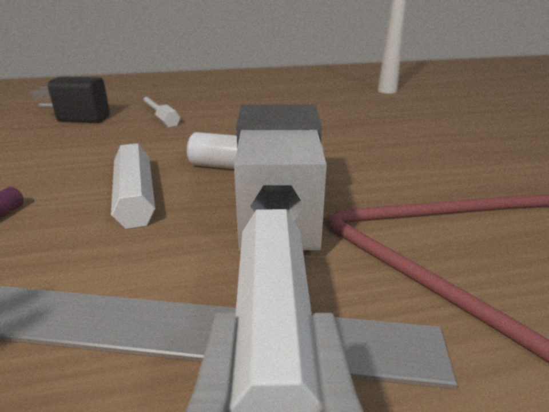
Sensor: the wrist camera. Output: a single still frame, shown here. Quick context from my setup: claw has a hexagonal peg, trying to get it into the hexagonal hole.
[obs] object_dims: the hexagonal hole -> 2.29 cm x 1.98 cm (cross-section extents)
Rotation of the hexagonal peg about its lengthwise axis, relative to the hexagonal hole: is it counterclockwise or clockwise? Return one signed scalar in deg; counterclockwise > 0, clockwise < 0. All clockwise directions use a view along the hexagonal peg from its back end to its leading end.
0
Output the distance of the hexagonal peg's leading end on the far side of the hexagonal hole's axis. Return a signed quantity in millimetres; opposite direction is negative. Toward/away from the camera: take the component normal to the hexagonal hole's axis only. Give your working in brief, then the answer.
Leading end at [271, 230], hexagonal hole at [277, 206]
Gap along the axis ≈ 22.2 mm
Pushed straight in, it lands at [271, 201]
Its miss has a component of 4.7 px closer to the camera
Scale that way ≈ 2.08 px/mm
Offset = 4.7 / 2.08 = 2.3 mm
Final answer: -2.3
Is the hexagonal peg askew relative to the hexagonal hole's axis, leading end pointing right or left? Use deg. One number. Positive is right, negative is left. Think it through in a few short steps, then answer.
Leading end at [271, 230]
50 mm back along its center line: [274, 331]
If it were straight, that would be at [270, 331]
The difference has a component of 3.2 px right
At about 3.72 px/mm, that's 3.2 / 3.72 = 0.9 mm
Its back end leans asin(0.9 / 50) = 1° that way, so its leading end points left
Final answer: -1
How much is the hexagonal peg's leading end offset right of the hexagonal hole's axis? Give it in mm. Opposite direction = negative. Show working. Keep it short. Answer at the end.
Leading end at [271, 230], hexagonal hole at [277, 206]
Gap along the axis ≈ 22.2 mm
Pushed straight in, it lands at [271, 201]
Its miss has a component of 5.9 px left
Scale that way ≈ 2.39 px/mm
Offset = 5.9 / 2.39 = 2.5 mm
Final answer: -2.5
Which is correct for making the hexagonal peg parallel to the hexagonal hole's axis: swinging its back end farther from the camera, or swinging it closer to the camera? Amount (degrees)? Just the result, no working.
0°
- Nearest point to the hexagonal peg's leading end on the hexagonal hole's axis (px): [277, 235]
